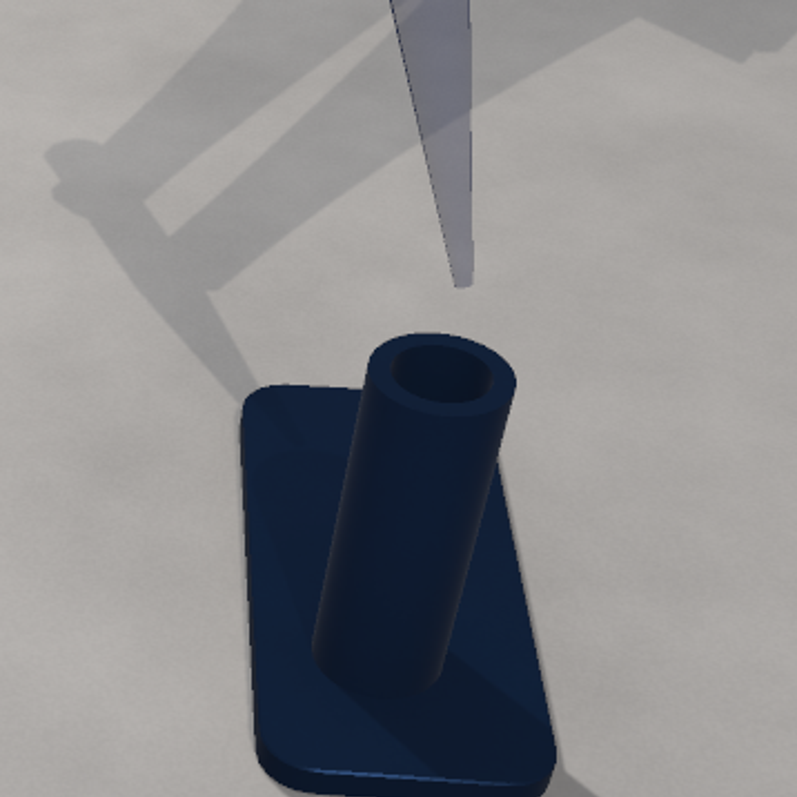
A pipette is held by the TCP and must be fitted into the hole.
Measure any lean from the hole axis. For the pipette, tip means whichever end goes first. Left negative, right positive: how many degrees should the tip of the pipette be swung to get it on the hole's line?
-18°
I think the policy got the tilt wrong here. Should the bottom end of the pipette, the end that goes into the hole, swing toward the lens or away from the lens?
away
